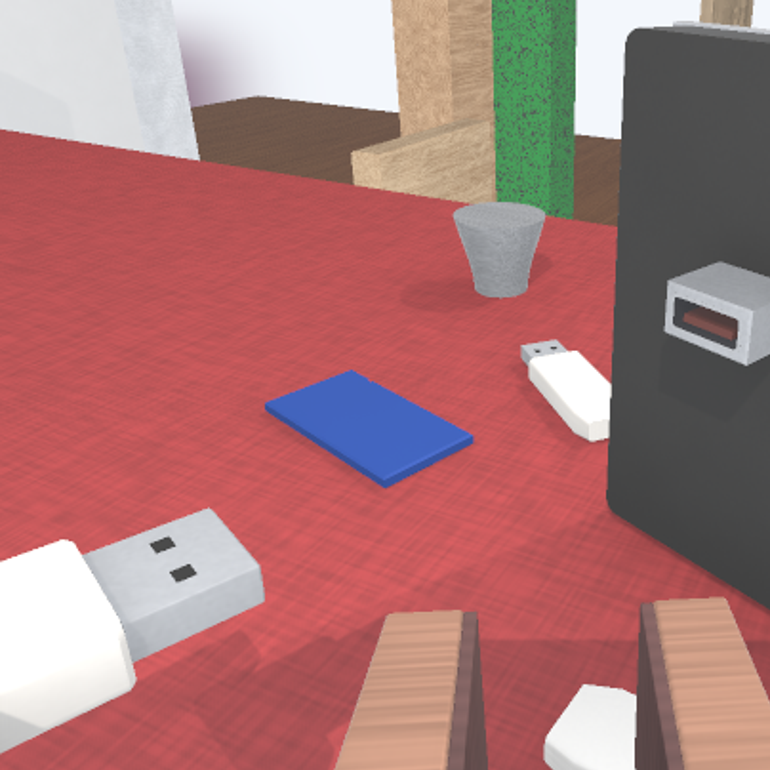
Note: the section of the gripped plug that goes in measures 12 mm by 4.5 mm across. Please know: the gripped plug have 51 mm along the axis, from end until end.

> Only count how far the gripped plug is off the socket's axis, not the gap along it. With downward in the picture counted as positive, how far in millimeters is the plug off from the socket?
+2.6 mm
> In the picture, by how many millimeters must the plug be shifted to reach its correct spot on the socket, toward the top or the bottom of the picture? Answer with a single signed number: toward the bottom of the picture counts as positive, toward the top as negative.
-2.6 mm
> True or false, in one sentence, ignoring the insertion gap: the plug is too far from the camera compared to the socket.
True, it is too far from the camera.
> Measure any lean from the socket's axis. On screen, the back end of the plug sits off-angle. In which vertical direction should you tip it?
Down
